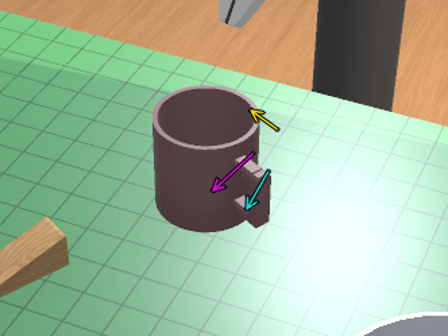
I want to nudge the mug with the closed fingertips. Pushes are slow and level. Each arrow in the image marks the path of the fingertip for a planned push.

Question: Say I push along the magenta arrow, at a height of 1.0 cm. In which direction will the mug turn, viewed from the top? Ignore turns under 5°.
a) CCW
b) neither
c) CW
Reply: b
